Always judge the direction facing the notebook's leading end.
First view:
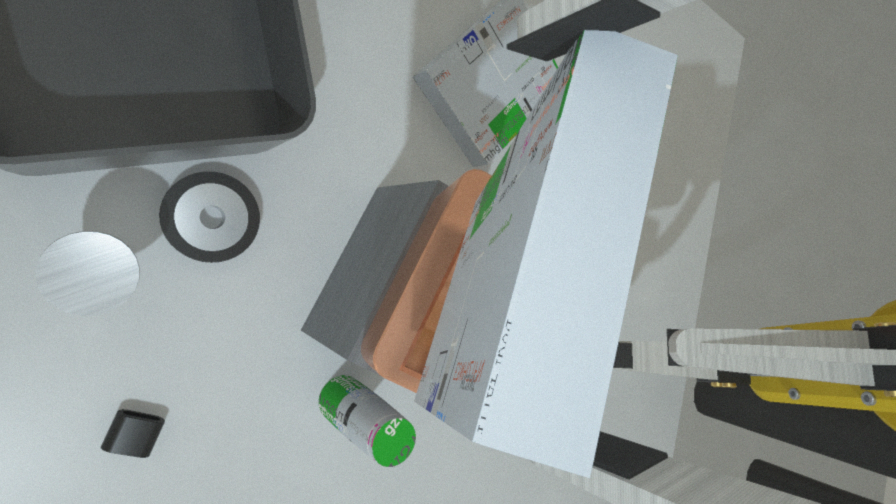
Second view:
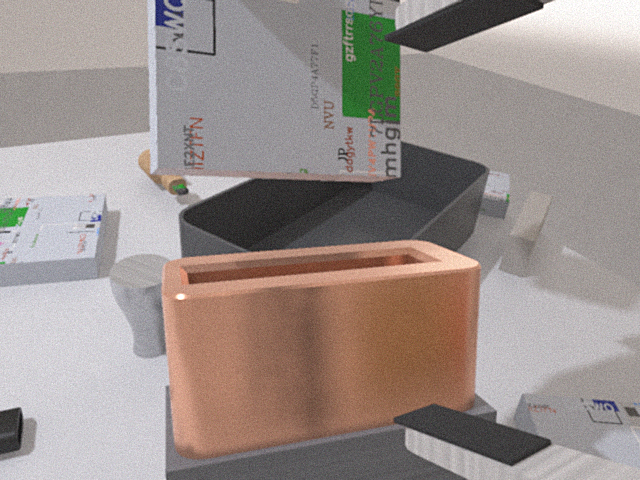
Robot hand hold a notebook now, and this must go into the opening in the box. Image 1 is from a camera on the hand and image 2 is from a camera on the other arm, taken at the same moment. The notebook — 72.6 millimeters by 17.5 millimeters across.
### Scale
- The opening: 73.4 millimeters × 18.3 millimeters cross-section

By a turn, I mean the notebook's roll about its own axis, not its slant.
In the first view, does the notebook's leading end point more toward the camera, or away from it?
Away
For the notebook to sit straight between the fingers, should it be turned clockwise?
Yes
